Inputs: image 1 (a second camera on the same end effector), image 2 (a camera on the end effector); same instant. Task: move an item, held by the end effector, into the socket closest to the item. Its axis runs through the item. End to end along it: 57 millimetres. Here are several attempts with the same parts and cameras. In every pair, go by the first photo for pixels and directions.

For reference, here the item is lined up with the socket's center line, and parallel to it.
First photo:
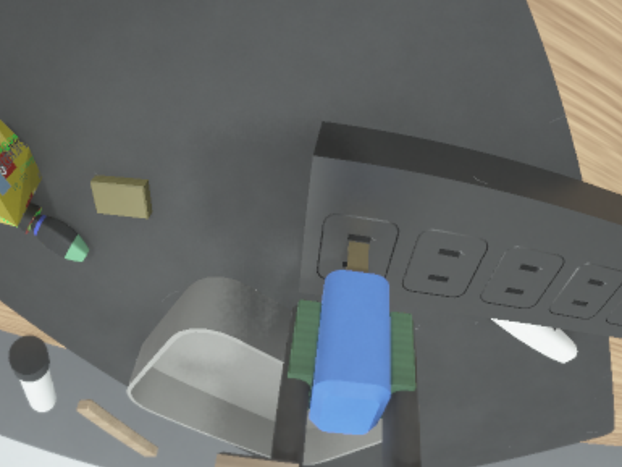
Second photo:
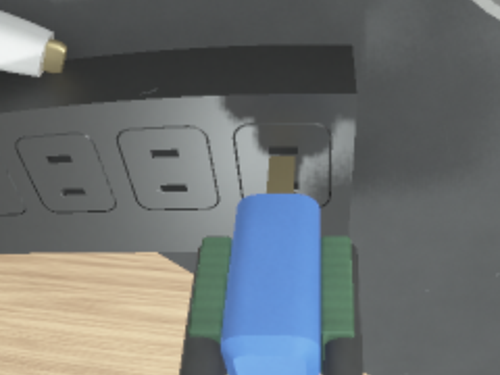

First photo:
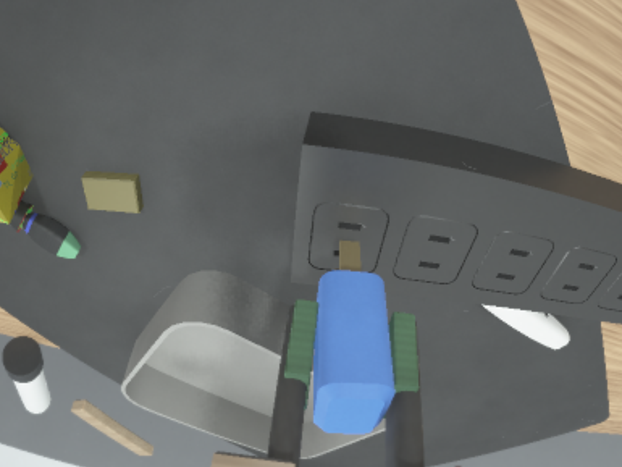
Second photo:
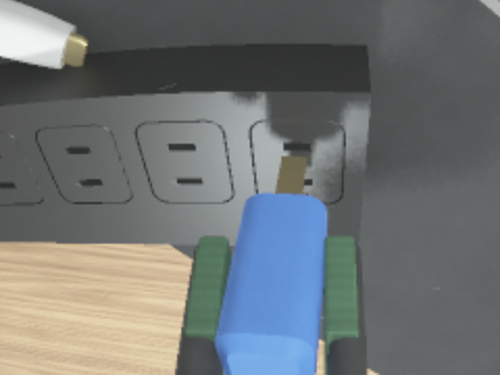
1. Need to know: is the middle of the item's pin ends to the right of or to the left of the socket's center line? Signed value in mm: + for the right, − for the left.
0.1
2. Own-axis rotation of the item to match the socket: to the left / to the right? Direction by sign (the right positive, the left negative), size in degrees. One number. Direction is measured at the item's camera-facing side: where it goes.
0
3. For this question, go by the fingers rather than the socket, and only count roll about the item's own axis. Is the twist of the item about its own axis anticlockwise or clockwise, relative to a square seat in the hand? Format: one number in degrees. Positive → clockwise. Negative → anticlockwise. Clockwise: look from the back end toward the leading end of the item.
0
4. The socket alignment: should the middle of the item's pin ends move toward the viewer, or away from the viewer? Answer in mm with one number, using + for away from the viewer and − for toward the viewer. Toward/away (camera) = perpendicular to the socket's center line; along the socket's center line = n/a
-1.6
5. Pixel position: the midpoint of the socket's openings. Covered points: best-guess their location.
[346, 240]
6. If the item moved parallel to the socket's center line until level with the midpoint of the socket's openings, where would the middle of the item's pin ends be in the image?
[347, 244]

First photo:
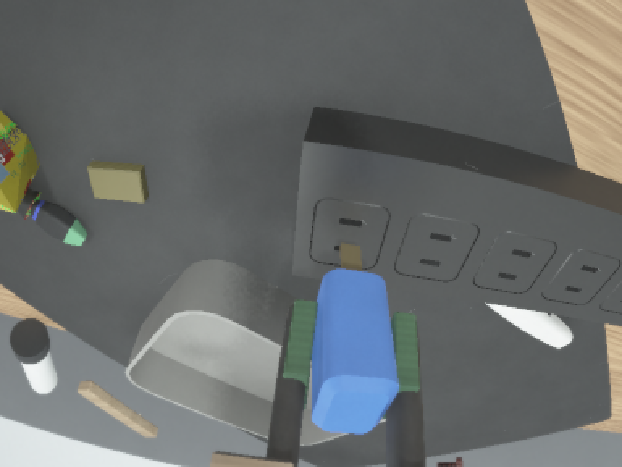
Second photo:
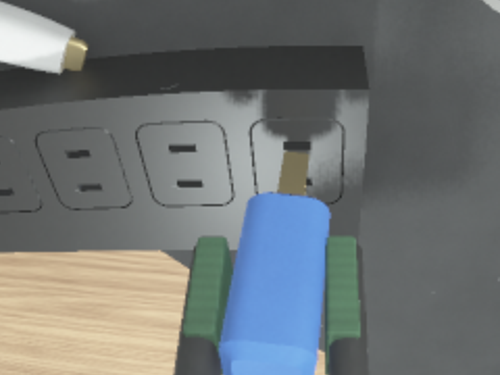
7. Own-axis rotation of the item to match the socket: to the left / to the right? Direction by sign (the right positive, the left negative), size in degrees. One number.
-5
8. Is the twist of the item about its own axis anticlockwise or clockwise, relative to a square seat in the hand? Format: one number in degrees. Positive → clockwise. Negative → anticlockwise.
5
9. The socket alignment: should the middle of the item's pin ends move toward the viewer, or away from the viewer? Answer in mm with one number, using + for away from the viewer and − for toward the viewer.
-3.9
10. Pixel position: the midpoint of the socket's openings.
[347, 236]
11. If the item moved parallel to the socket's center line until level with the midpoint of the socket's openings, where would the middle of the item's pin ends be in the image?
[347, 244]

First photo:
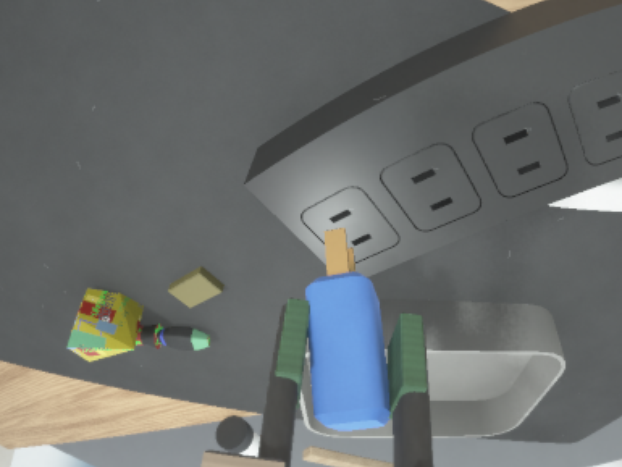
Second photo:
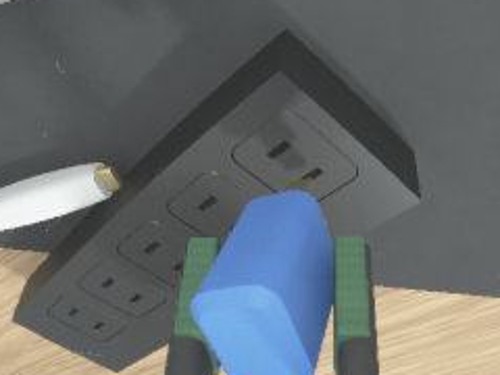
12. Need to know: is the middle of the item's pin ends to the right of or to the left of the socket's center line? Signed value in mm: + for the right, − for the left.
-3.6
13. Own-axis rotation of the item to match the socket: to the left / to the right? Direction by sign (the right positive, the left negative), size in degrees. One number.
-22
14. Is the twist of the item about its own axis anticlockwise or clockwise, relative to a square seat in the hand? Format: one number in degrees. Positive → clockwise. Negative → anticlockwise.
-18
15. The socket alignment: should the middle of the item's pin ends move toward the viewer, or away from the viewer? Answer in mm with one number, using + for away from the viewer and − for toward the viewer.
4.6
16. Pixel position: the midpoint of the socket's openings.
[351, 228]
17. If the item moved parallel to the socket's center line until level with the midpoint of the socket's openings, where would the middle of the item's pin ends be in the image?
[341, 217]

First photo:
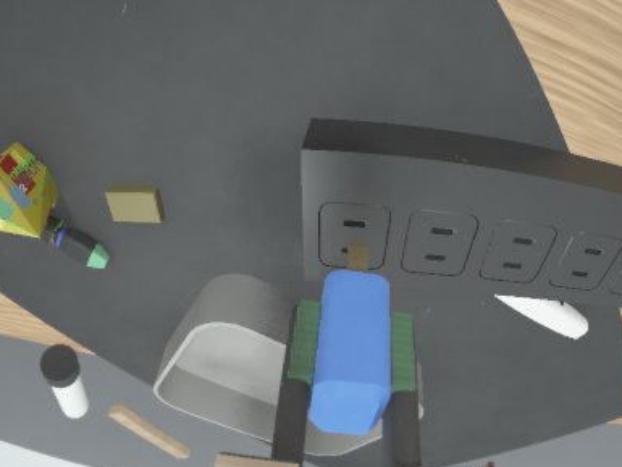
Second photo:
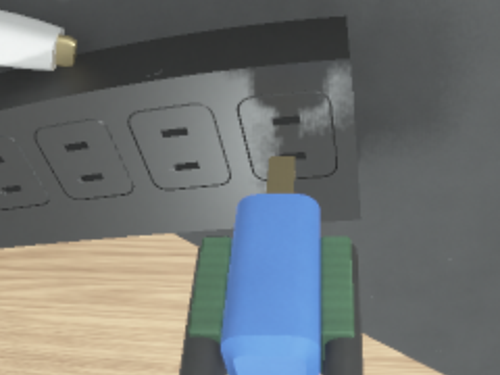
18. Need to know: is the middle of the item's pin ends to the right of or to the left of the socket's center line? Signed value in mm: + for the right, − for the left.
1.3
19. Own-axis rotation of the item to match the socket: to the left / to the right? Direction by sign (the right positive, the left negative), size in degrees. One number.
-6
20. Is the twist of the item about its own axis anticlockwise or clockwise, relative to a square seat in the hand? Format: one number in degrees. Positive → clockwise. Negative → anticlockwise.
0
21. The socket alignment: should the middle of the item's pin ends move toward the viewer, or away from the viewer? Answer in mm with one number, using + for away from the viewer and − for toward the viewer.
2.0
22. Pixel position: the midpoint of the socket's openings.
[353, 237]
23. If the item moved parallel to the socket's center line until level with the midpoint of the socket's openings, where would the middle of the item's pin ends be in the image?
[357, 233]

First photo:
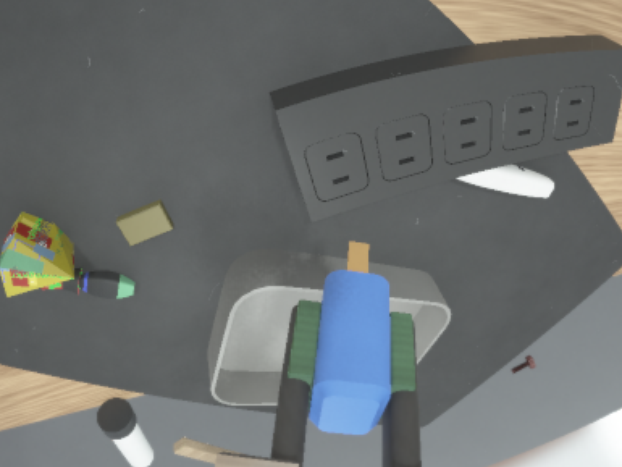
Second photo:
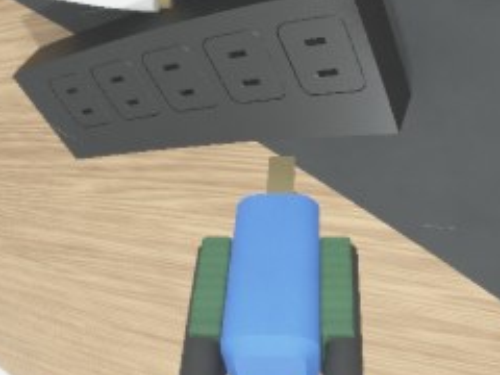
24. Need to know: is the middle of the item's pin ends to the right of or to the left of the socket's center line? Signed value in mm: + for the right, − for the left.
-7.9
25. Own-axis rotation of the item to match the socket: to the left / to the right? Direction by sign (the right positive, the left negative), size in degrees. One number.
-20
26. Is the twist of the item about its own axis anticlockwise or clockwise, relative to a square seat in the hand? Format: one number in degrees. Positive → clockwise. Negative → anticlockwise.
0
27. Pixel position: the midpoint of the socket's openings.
[338, 168]
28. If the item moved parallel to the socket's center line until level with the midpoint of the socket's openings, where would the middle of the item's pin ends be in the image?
[320, 173]
